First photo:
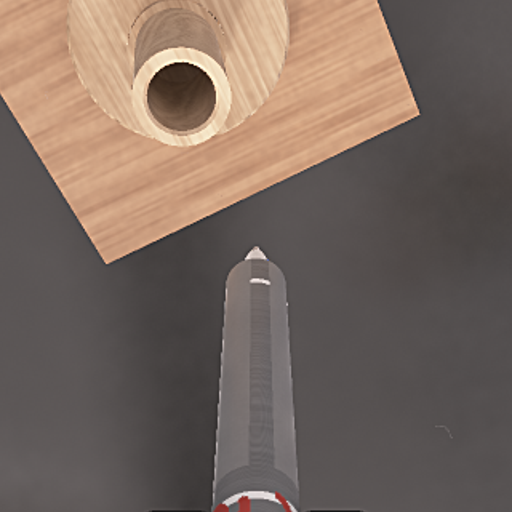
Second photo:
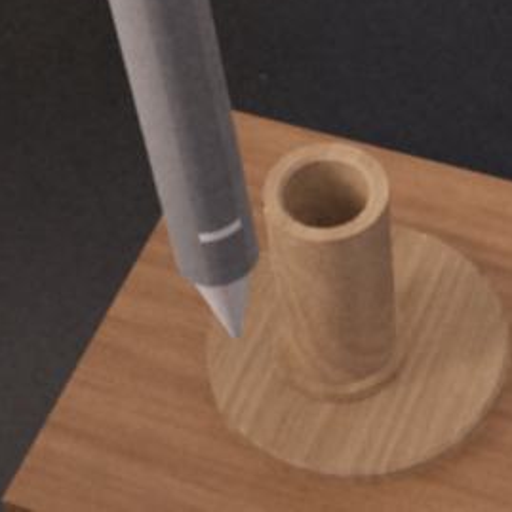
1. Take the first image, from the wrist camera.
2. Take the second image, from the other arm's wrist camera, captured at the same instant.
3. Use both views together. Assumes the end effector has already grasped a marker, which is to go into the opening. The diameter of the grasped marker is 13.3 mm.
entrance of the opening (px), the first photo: [181, 98]
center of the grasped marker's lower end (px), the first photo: [255, 249]
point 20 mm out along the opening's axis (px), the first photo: [184, 124]
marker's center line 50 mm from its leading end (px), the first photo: [255, 351]
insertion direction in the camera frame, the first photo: [-0.10, -0.51, 0.86]
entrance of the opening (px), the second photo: [325, 190]
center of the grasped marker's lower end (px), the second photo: [237, 336]
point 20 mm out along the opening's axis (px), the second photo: [318, 117]
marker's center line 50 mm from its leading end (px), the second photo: [186, 118]
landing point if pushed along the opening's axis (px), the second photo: [241, 361]
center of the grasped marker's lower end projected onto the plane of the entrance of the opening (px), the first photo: [253, 236]
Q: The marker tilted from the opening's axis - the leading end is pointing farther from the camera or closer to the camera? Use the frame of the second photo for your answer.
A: closer
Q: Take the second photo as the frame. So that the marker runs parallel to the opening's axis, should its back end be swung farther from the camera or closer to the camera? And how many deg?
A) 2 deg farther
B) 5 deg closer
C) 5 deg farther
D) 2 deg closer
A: B
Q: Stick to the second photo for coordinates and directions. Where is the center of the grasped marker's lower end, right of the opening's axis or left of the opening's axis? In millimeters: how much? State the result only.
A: left, 18 mm
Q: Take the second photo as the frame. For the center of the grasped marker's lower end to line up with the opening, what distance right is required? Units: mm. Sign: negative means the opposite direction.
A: 18
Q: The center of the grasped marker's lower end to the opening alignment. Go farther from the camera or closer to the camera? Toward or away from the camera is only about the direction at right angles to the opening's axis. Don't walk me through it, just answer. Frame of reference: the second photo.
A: farther
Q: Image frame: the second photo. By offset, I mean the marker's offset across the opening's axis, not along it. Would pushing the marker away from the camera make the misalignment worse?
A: No
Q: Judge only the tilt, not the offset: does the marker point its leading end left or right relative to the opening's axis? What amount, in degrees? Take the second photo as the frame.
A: right, 3 deg
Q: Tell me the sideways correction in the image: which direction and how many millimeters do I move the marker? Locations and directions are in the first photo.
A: Left, 11 mm
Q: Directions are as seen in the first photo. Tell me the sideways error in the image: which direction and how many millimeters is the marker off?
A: Right, 11 mm
